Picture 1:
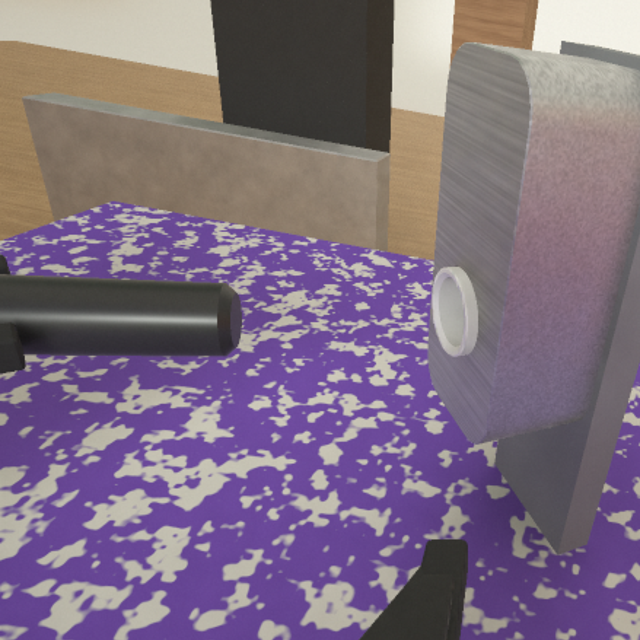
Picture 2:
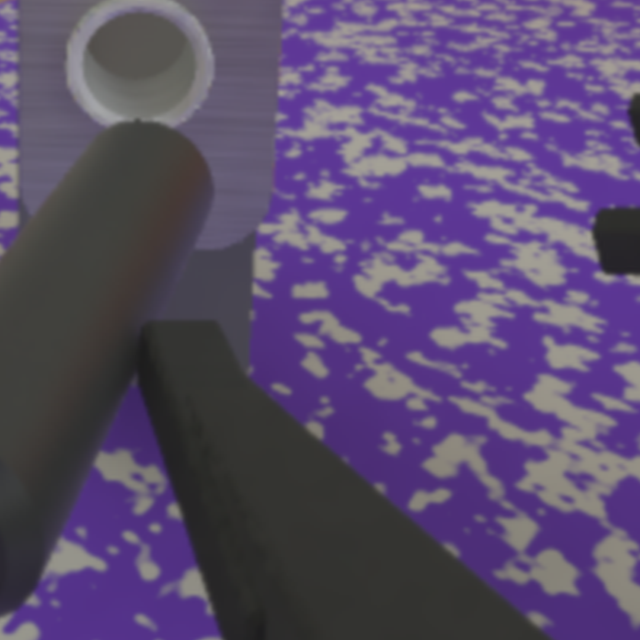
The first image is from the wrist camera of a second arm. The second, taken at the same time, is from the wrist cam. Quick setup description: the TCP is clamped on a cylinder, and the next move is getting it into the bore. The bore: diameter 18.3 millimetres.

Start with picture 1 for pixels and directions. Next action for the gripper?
Swing the cylinder's rear end 8 degrees toward the bottom of the picture and 14 degrees to the near side, pivoting on its tip. Shift the cylinder 3 mm toward the bottom of the picture and 1 mm to the far side. Then slide it straight in.
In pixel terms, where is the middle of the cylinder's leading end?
[236, 320]
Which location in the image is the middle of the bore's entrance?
[447, 312]
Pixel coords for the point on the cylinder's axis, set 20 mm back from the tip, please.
[130, 317]
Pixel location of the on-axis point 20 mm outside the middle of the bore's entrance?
[371, 320]
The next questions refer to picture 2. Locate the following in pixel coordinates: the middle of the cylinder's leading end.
[150, 176]
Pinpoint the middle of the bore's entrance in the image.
[139, 68]
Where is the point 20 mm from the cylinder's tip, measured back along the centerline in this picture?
[104, 251]
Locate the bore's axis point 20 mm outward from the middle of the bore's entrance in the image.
[143, 114]
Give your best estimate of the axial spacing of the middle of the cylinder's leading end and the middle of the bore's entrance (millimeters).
49
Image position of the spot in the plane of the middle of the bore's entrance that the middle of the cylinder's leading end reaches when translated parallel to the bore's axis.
[137, 46]
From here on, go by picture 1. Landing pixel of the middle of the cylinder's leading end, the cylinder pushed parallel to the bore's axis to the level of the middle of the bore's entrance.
[448, 299]
